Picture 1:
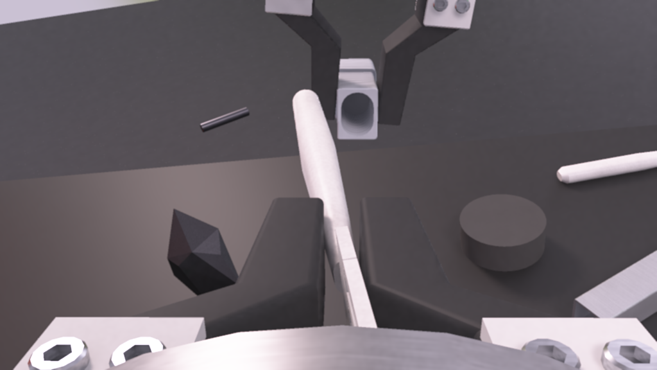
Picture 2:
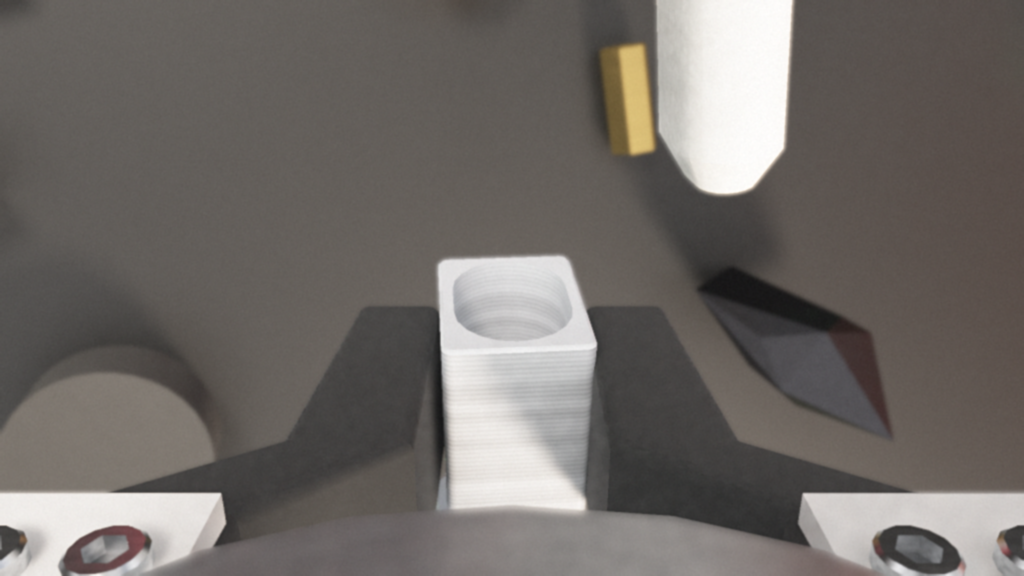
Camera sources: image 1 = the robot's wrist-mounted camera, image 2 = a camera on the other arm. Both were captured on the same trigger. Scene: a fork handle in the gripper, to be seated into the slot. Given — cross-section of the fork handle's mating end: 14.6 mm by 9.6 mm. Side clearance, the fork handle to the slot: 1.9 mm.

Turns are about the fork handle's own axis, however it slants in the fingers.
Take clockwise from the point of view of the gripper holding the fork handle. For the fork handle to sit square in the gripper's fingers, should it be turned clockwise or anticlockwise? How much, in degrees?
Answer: Clockwise, 6°
